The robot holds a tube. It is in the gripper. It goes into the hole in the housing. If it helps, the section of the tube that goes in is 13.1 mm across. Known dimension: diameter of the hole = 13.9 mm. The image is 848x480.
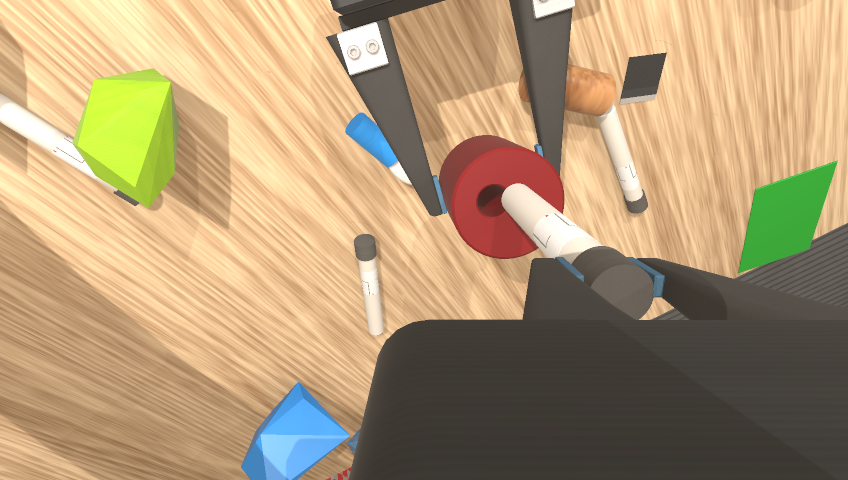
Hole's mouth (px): [493, 201]
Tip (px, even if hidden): [516, 198]
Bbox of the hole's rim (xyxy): [477, 185, 509, 217]
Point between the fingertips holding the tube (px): [593, 266]
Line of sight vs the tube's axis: 19°
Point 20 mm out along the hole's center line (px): [504, 212]
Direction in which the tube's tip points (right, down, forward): [-0.07, -0.30, 0.95]
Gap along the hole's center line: 5.6 mm
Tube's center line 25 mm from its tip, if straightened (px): [532, 212]
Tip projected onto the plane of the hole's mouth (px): [513, 195]

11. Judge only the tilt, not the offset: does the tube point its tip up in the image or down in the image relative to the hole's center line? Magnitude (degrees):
1° up

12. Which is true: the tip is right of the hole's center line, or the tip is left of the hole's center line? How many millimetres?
8.4 mm right

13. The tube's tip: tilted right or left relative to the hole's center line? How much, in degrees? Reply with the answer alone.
0°

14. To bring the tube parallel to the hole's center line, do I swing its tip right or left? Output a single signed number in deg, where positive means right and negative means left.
0

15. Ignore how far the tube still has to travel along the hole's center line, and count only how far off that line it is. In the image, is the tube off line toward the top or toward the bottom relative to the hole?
Toward the top

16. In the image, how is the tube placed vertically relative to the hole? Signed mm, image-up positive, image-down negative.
+2.4 mm
